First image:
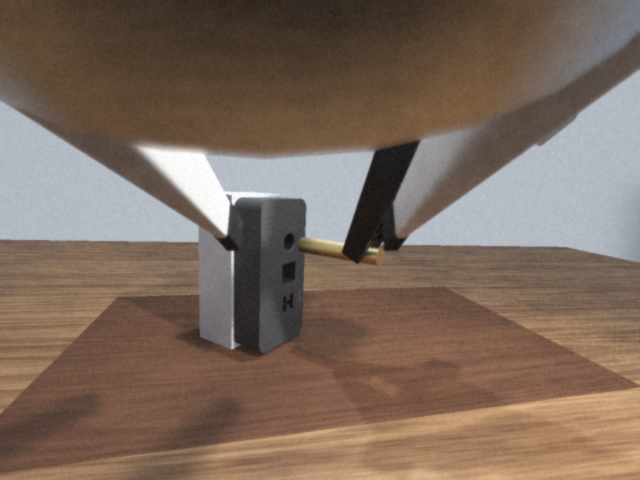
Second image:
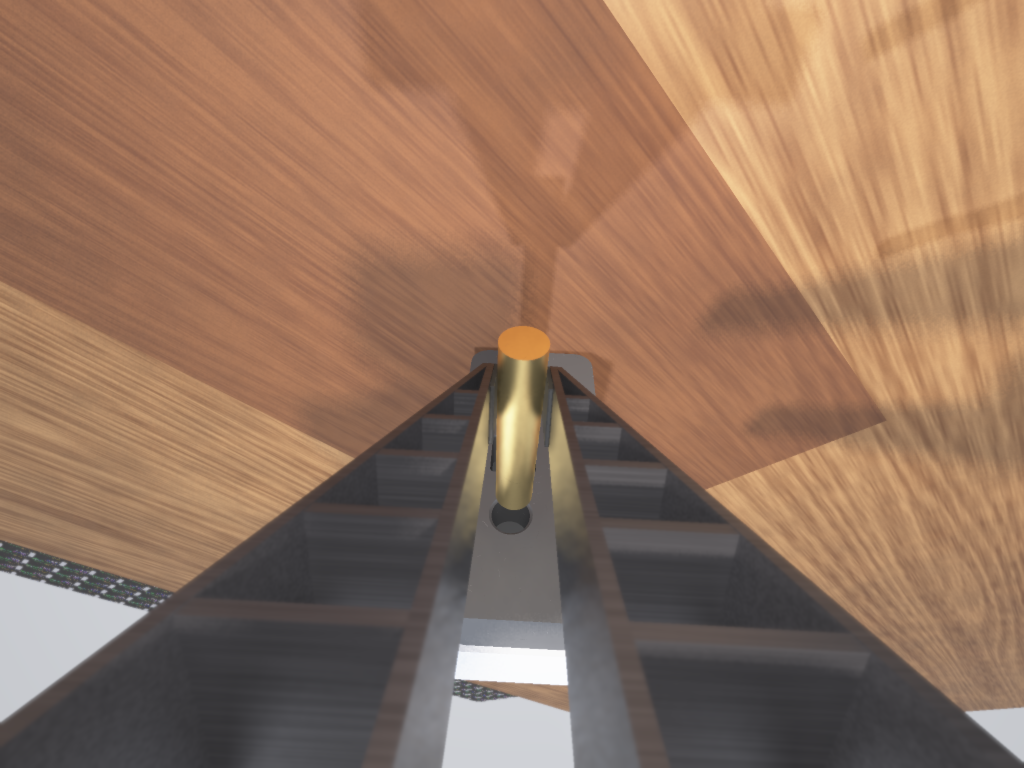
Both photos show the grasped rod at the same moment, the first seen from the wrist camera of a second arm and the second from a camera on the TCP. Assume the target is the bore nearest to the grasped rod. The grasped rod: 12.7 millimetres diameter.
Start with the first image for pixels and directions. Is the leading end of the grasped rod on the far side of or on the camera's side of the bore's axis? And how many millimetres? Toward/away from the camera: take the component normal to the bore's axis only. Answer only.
Camera's side, 0.6 mm
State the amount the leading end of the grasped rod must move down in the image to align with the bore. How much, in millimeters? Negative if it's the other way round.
-0.5
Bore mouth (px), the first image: (289, 242)
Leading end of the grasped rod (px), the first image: (302, 244)
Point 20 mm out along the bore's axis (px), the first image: (309, 245)
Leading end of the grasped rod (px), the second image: (513, 493)
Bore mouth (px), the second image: (510, 513)
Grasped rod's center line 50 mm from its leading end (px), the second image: (520, 396)
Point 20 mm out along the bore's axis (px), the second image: (512, 484)
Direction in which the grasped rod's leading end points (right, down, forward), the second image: [-0.03, 0.70, 0.72]
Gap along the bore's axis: 13.7 mm
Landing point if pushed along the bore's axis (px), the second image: (512, 513)
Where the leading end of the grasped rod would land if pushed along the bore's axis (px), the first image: (289, 242)
